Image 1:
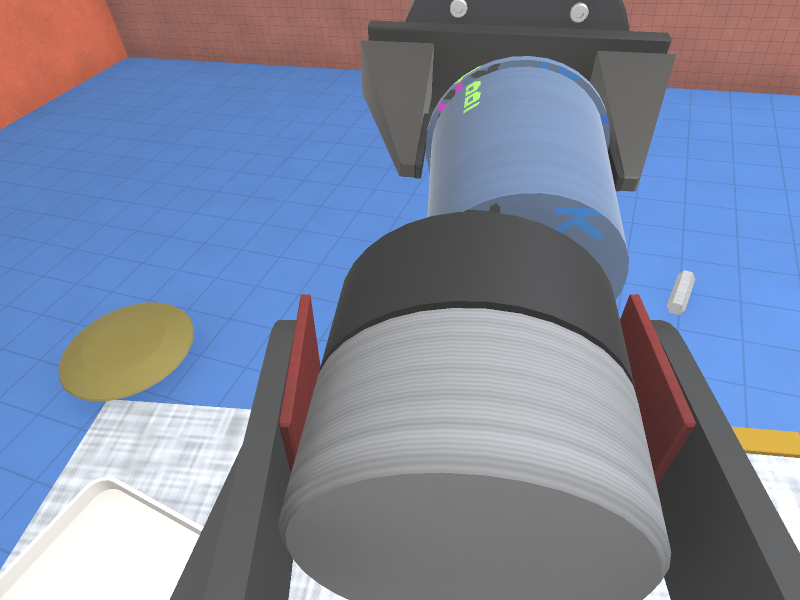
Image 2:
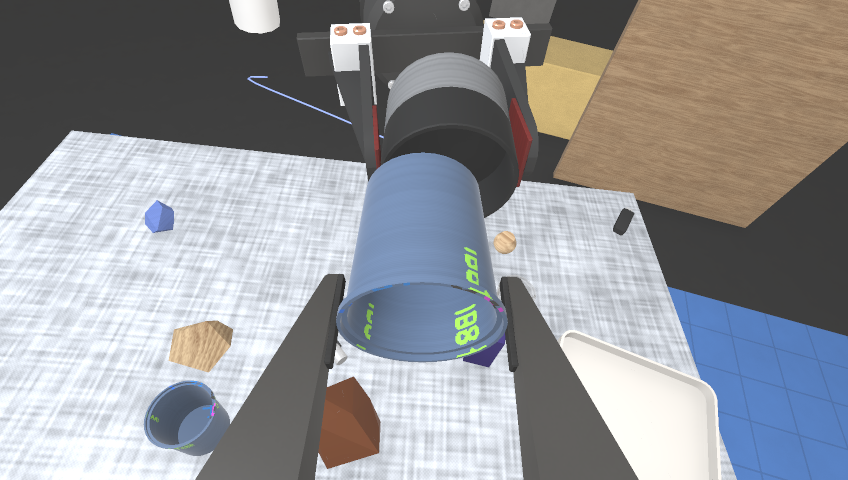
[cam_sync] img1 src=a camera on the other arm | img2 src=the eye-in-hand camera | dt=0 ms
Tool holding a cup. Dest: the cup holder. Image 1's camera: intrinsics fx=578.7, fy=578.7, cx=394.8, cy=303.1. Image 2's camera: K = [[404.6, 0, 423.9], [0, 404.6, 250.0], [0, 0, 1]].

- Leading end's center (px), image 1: [523, 276]
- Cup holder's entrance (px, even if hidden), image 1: [472, 322]
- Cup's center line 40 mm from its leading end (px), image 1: [515, 162]
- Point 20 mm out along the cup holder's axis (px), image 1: [475, 252]
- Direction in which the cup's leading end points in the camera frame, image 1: [-0.11, 0.71, -0.70]
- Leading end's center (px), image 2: [422, 198]
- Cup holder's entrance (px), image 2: [448, 182]
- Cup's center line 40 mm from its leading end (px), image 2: [422, 303]
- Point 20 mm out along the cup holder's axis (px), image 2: [450, 226]
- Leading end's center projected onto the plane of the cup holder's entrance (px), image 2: [423, 176]
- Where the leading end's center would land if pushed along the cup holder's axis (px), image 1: [525, 315]

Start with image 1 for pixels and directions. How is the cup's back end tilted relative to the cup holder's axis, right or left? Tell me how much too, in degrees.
0 degrees

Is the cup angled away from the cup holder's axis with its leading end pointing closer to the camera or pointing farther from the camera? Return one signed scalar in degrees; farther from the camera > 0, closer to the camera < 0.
1

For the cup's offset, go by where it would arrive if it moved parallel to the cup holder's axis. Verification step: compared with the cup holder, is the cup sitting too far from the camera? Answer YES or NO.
NO

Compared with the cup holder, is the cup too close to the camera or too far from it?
Too close

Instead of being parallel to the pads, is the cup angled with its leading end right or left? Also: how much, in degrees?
Right, 1 degree

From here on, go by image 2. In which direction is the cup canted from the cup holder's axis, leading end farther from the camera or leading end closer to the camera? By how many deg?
Farther, 1 degree
